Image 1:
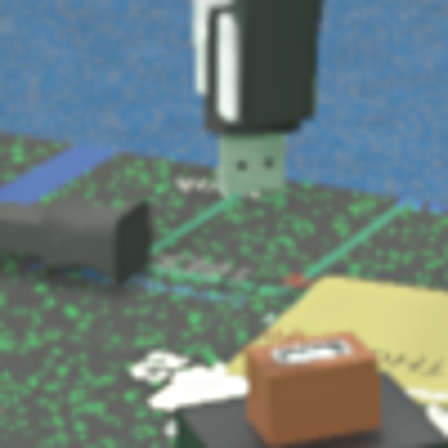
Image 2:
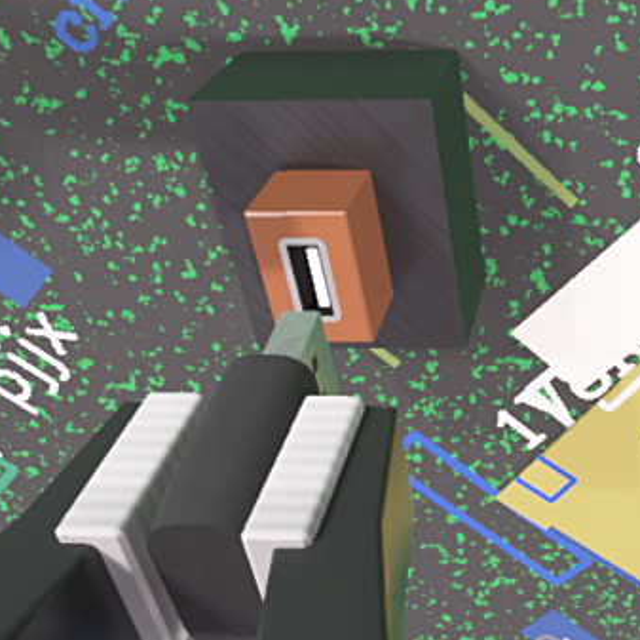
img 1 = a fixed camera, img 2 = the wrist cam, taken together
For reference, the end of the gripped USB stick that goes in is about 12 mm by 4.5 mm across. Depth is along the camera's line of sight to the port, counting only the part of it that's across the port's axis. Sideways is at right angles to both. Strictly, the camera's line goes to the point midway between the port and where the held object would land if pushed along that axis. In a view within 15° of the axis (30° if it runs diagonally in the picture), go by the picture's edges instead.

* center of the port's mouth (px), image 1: (311, 351)
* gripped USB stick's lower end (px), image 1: (251, 189)
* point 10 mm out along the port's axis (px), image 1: (311, 304)
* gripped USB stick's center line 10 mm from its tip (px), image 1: (252, 139)
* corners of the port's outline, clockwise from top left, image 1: (277, 352), (337, 342), (346, 351), (285, 361)
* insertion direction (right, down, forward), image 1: [-0.04, 0.94, 0.33]
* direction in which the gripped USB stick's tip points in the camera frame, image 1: [-0.08, 0.96, 0.27]
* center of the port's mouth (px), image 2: (310, 281)
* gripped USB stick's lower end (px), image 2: (311, 352)
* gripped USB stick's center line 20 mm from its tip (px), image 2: (265, 470)
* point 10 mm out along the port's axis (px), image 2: (290, 316)
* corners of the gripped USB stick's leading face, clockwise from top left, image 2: (281, 310), (320, 310), (340, 390), (303, 391)
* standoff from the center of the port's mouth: 31 mm
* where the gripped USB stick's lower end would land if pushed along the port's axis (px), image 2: (373, 232)
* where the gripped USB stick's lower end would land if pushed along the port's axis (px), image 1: (254, 337)
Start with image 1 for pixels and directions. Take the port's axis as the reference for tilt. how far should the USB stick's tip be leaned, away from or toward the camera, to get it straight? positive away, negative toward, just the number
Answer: +3°
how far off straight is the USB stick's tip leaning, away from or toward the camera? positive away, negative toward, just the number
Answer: -3°
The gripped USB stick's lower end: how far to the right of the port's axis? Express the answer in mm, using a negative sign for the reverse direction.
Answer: -11
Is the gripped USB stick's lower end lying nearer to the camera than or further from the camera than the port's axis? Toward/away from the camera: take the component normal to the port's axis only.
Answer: further
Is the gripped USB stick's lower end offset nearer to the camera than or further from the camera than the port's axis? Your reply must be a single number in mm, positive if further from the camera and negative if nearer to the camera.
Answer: +8
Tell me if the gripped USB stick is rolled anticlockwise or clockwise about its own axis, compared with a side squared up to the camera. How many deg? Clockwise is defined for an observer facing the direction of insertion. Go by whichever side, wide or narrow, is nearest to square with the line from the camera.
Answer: Unclear from this view: probably between 10° clockwise and 24° anticlockwise. I'd look again from closer, or from another side.
